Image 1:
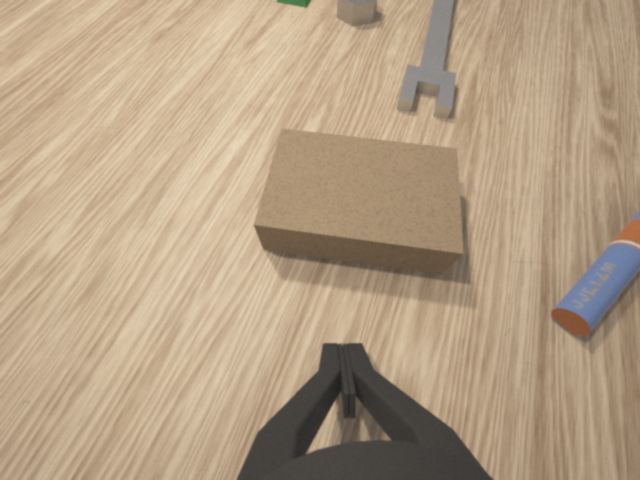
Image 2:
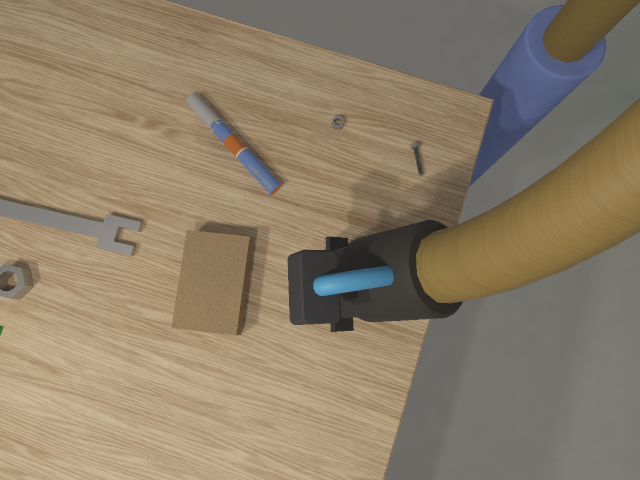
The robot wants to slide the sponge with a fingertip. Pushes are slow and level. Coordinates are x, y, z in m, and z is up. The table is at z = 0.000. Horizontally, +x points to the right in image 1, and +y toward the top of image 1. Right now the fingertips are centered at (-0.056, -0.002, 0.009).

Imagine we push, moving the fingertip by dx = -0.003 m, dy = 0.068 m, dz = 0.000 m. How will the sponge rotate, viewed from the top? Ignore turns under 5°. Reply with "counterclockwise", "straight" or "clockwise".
clockwise

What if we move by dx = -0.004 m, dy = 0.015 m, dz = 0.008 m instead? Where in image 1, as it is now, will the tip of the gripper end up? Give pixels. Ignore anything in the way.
(333, 316)

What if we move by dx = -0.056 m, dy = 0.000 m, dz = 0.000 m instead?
(217, 353)
